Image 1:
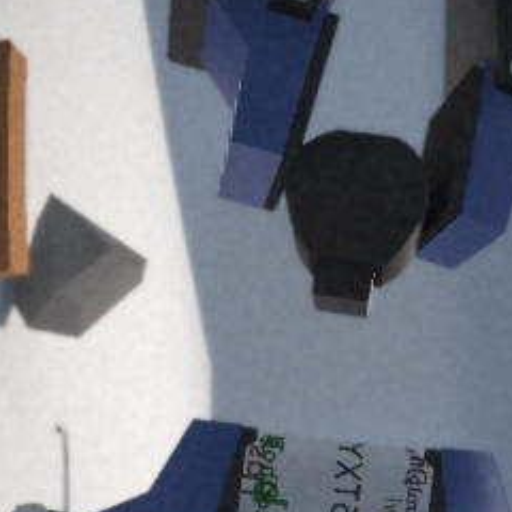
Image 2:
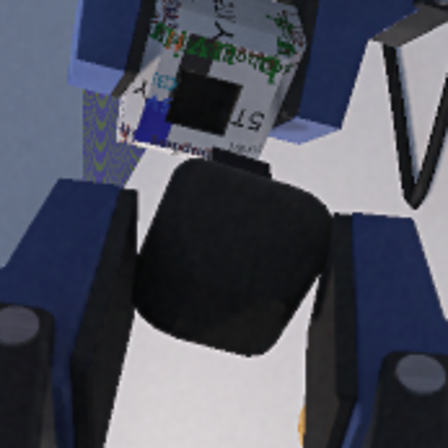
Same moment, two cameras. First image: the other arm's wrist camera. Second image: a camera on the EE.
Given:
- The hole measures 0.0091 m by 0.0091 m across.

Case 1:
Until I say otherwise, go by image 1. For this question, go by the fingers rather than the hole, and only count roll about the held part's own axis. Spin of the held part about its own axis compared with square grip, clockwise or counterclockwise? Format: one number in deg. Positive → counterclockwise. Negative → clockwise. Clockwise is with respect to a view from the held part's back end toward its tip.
-16
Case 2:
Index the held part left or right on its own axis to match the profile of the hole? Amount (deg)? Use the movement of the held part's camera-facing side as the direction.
Right, 2°
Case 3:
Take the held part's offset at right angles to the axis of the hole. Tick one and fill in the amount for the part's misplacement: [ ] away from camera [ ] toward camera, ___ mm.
Toward camera, 1.1 mm
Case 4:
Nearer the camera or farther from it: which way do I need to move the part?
Farther from it.
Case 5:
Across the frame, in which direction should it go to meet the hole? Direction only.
right
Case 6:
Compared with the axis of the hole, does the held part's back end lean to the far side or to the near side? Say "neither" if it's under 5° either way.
neither
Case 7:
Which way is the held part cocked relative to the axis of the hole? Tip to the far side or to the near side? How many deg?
Near side, 4°
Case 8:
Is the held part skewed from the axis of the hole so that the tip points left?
Yes
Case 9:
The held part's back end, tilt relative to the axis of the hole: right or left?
Right
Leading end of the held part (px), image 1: (340, 306)
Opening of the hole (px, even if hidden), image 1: (346, 445)
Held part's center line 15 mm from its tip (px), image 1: (356, 212)
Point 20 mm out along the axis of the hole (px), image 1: (361, 306)
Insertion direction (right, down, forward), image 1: [-0.12, 0.98, -0.15]
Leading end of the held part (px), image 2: (231, 176)
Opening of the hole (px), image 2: (203, 103)
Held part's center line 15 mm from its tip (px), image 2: (229, 252)
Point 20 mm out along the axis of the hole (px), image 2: (207, 179)
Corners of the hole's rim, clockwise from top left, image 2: (183, 71), (241, 86), (222, 135), (166, 120)
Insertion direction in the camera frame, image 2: [0.01, -0.52, 0.85]
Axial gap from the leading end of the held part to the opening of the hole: 19.5 mm
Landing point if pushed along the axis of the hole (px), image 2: (224, 102)
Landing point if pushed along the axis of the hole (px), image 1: (324, 442)
